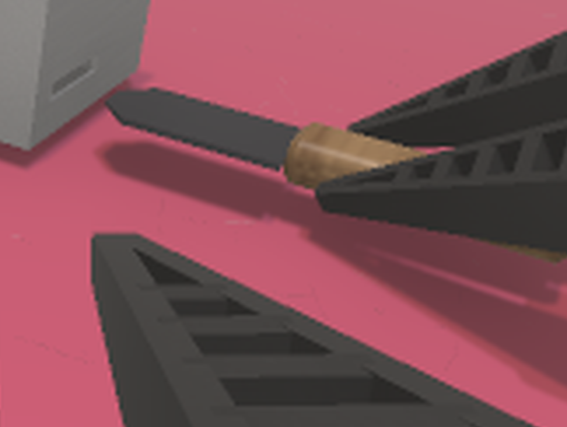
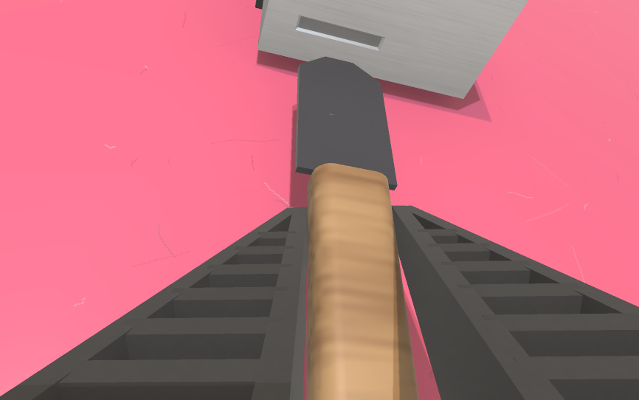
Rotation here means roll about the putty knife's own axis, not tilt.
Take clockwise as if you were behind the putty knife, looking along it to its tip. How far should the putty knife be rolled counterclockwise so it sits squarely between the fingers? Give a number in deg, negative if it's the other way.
17.0
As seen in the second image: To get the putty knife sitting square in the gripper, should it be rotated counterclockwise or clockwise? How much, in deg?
Counterclockwise, 17.0°
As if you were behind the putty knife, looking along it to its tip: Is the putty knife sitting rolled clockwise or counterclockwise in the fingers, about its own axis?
Clockwise
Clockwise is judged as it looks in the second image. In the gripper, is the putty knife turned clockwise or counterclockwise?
Clockwise
